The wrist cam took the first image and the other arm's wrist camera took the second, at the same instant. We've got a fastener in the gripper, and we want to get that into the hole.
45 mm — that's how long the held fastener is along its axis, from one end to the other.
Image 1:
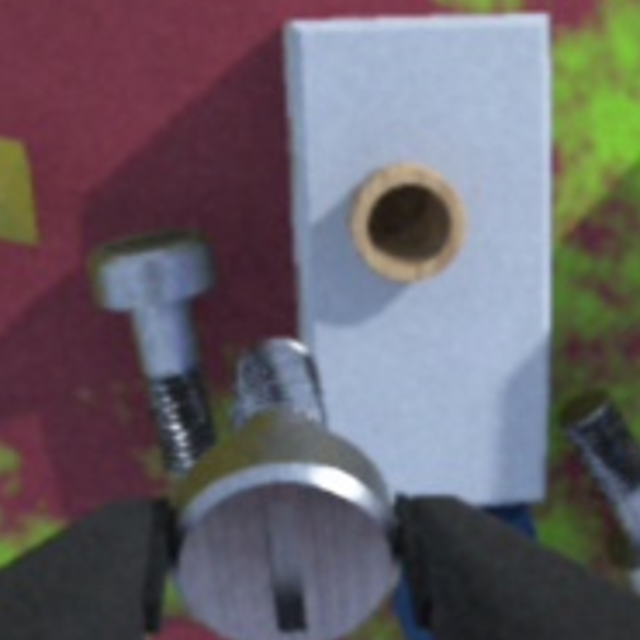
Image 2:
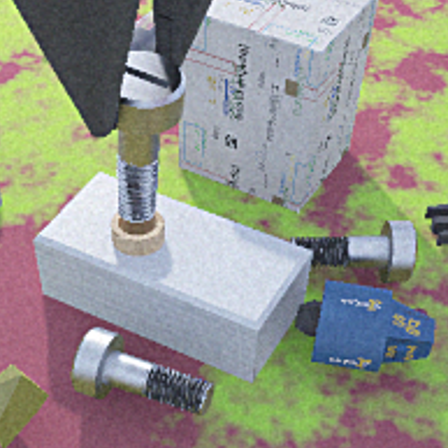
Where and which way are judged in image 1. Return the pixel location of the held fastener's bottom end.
(276, 376)
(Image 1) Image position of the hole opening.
(409, 225)
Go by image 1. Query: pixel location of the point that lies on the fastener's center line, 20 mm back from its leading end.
(279, 448)
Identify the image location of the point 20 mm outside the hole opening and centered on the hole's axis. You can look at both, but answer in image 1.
(431, 253)
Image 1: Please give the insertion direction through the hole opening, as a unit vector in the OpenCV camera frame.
[-0.05, -0.20, 0.98]
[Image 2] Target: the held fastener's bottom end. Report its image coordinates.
(135, 209)
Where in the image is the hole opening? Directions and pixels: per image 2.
(137, 222)
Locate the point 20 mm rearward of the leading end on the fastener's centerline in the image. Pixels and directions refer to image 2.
(138, 154)
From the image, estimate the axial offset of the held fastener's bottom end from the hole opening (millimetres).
27.0 mm
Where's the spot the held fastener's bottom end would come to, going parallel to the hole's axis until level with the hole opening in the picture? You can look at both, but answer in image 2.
(139, 276)
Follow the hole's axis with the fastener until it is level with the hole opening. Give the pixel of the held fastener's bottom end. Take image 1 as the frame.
(271, 320)
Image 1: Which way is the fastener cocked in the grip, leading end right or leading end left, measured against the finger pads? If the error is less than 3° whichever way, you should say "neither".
neither
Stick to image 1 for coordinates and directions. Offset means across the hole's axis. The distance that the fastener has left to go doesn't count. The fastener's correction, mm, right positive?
21.9 mm
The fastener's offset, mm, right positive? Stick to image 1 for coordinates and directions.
-21.9 mm
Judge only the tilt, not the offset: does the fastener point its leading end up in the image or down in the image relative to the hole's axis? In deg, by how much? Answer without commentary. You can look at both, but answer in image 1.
Up, 5°
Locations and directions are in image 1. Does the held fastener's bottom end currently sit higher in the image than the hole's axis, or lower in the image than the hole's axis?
Lower
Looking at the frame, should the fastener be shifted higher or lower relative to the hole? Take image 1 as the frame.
Higher
